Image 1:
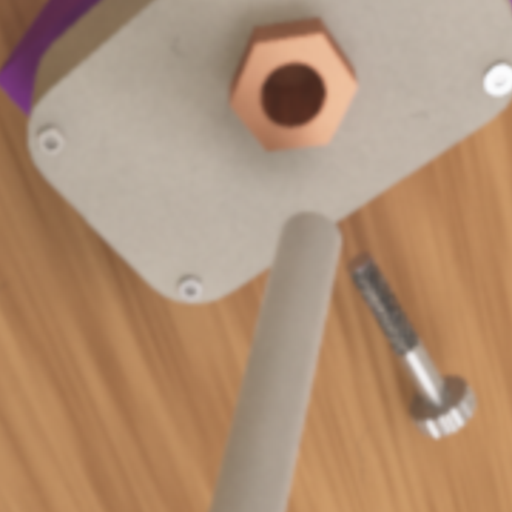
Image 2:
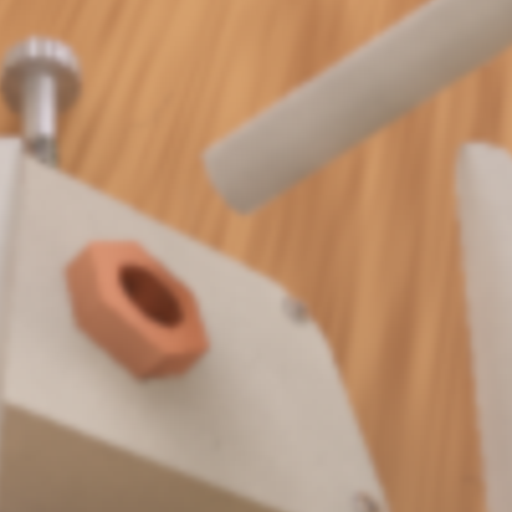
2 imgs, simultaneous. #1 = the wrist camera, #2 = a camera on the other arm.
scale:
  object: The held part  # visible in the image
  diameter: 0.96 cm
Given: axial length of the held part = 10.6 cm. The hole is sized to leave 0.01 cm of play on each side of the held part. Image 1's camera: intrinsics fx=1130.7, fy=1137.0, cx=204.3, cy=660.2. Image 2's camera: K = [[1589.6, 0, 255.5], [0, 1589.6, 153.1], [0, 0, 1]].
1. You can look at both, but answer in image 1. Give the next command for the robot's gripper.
Tilt the held part's tail end 11.8 degrees right, pivoting on its tip. Move the held part 17.5 mm towards the camera. Then guide it straight in.
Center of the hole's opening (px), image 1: (293, 95)
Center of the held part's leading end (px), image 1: (310, 239)
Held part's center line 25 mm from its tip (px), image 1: (284, 349)
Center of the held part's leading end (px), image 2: (227, 182)
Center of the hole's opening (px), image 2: (150, 295)
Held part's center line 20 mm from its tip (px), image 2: (359, 96)
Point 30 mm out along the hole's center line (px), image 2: (325, 120)
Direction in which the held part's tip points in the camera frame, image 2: [-0.79, 0.52, 0.32]
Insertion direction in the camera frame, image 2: [-0.66, 0.67, 0.35]
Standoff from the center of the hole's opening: 9.7 mm
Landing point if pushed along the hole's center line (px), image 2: (177, 233)
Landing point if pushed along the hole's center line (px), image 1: (306, 202)
